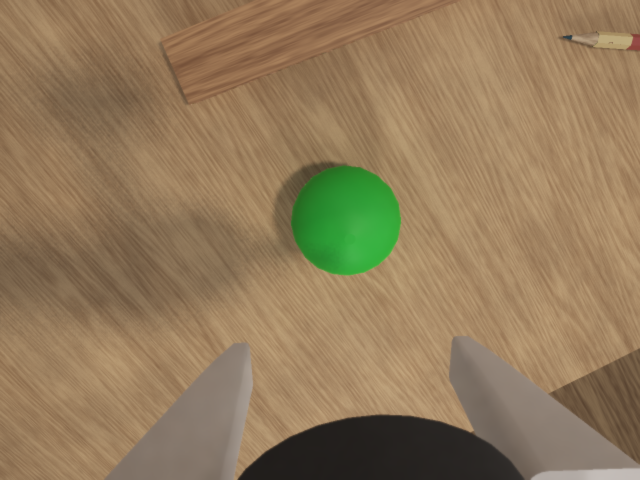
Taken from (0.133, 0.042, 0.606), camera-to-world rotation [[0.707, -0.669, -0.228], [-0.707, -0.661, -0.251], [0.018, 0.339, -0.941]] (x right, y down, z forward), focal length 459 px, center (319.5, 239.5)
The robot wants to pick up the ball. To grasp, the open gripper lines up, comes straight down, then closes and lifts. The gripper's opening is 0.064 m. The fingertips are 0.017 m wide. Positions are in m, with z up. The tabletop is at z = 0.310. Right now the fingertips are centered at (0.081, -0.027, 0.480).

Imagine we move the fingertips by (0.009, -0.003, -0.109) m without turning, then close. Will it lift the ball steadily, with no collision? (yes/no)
no

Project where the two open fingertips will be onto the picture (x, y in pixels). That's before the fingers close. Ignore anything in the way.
(291, 238) and (409, 235)

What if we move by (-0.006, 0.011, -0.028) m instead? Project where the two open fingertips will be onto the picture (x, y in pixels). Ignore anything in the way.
(227, 311) and (398, 306)

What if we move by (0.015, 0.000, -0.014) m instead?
(286, 313) and (472, 307)
